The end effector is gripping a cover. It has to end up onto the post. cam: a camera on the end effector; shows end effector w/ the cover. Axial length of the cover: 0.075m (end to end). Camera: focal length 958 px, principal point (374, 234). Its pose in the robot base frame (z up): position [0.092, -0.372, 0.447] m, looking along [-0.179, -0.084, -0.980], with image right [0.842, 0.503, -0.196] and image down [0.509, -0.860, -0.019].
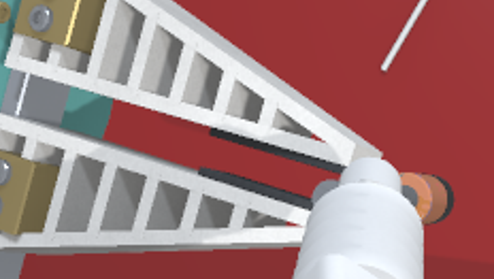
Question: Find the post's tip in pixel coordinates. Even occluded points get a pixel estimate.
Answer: (329, 198)
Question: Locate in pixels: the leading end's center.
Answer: (370, 185)
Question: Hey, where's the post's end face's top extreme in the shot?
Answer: (330, 180)
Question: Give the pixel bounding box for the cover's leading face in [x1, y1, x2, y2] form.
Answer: [339, 156, 401, 213]
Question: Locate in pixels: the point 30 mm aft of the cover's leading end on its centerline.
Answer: (361, 263)
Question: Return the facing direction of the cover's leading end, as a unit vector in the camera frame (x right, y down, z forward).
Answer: [0.04, -0.44, 0.90]
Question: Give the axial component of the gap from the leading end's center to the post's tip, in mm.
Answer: 3 mm
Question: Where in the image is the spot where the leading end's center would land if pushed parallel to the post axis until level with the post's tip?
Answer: (374, 185)
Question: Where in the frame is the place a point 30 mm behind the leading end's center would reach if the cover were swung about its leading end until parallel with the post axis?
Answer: (318, 182)
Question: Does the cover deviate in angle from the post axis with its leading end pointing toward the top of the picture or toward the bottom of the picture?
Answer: Up
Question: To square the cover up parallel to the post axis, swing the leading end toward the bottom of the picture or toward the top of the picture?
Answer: Down
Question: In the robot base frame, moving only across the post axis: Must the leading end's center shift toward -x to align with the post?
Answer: Yes
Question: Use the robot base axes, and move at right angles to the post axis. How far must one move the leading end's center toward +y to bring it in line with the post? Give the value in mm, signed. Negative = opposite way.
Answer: -6
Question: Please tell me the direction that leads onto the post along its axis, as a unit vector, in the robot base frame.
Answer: [0.02, 0.08, -1.00]
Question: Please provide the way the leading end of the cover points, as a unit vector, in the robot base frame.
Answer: [-0.35, 0.32, -0.88]
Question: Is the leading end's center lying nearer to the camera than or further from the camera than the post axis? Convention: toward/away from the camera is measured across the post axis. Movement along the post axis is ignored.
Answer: Nearer
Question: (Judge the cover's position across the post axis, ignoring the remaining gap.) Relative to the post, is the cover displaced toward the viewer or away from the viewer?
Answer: Toward the viewer
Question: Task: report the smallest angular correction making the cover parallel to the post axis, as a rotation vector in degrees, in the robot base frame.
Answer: [-15, -22, -2]
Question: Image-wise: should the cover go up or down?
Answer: Down
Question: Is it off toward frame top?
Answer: Yes
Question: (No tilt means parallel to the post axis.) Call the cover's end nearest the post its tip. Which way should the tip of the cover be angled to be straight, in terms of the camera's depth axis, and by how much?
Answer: Toward the camera, 13°
